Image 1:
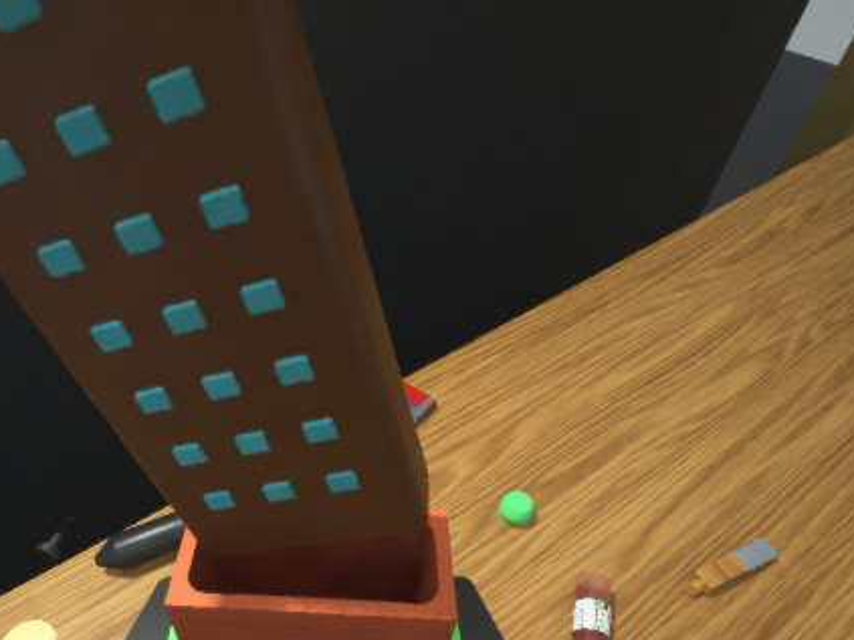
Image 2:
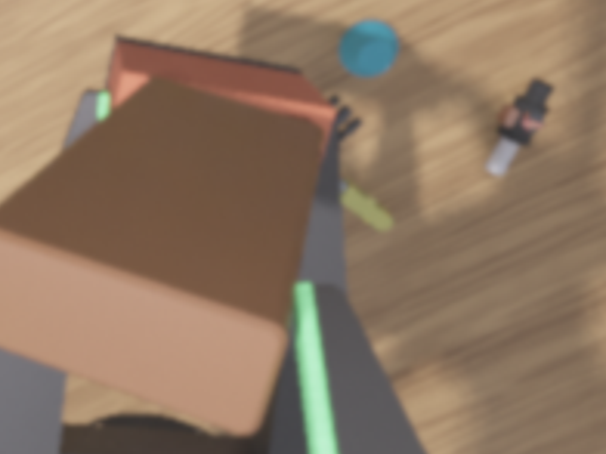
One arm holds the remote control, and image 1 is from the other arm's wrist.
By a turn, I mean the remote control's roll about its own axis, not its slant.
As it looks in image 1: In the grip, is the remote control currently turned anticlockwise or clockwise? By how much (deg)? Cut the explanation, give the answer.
Clockwise, 13°
